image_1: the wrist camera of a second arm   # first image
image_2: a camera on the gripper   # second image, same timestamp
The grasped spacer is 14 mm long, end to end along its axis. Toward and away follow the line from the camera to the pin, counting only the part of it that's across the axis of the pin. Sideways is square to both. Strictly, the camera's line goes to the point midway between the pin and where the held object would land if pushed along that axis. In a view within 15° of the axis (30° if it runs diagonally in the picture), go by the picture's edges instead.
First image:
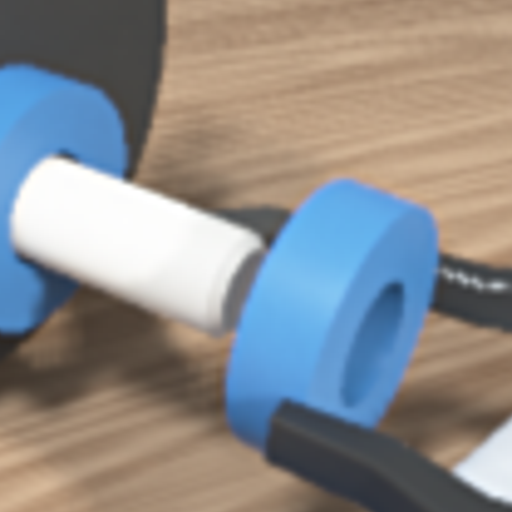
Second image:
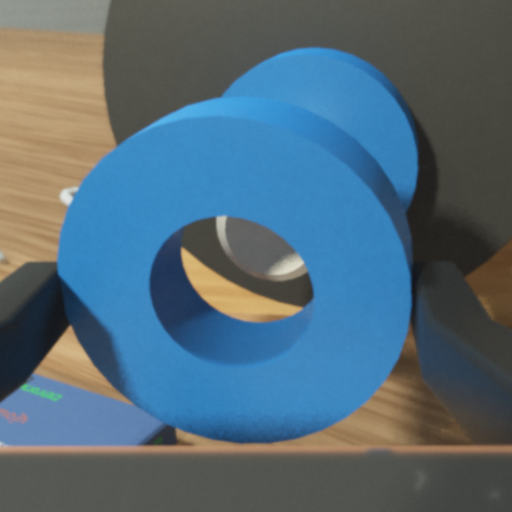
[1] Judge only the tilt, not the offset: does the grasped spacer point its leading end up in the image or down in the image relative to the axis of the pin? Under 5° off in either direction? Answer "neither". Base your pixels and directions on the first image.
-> neither
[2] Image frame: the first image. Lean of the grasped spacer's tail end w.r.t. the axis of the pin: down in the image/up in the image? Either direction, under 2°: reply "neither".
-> neither
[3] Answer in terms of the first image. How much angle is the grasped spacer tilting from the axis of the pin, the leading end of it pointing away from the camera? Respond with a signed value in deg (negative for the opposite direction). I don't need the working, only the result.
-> -0.5
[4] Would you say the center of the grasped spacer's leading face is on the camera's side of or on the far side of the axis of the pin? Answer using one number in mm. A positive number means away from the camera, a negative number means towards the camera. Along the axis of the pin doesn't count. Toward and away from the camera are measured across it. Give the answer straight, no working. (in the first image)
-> -0.4
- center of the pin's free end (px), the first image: (245, 290)
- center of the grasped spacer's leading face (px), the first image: (300, 313)
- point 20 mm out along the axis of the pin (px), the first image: (343, 331)
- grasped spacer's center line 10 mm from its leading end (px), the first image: (350, 334)
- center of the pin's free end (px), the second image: (270, 232)
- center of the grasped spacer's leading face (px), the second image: (253, 256)
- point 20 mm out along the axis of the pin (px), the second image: (242, 279)
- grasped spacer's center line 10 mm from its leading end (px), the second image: (238, 282)
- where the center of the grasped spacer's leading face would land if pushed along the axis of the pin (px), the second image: (268, 231)
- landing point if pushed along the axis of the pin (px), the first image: (244, 290)
